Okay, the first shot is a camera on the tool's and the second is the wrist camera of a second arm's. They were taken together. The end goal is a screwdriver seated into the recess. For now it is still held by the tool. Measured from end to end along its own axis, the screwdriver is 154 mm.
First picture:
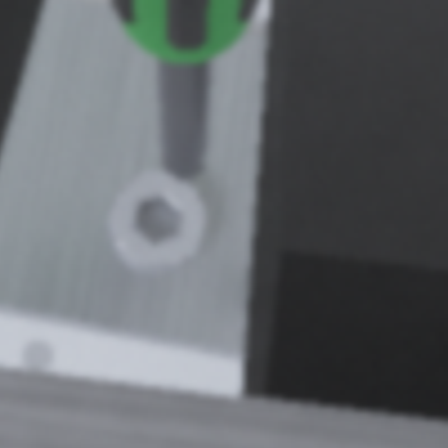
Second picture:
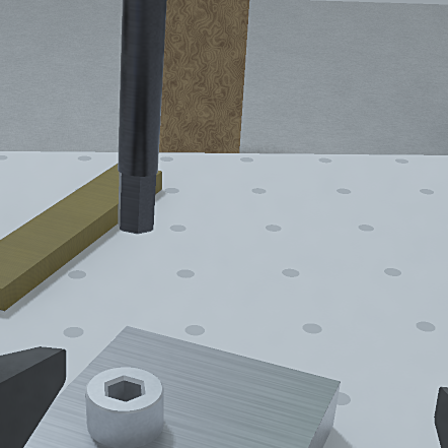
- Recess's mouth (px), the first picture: (158, 218)
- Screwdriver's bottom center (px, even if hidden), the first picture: (183, 160)
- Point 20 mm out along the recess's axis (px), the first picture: (170, 197)
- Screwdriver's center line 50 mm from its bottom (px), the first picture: (184, 70)
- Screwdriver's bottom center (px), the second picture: (135, 228)
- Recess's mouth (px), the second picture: (124, 388)
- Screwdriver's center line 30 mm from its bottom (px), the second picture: (143, 41)
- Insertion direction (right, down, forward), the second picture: [-0.05, 0.81, 0.58]
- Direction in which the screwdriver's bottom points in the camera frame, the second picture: [-0.09, 0.86, 0.51]
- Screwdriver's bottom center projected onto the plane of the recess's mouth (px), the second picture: (137, 392)
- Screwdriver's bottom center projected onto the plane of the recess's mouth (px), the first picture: (162, 201)
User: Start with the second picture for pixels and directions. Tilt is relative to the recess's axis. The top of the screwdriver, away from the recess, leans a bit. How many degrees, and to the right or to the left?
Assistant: 3° to the right
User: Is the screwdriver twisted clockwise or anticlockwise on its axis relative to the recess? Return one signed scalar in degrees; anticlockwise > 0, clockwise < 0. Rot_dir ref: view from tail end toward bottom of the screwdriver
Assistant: +3
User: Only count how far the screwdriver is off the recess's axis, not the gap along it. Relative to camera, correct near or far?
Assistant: Far
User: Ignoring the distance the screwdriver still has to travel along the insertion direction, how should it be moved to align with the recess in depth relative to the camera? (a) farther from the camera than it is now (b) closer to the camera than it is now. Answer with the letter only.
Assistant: a
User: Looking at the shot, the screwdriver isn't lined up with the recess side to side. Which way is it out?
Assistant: Right
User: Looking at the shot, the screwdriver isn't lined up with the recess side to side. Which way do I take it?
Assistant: Left
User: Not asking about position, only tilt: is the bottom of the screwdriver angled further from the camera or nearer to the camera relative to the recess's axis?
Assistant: Nearer
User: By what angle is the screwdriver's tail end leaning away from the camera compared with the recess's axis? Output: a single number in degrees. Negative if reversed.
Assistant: +5
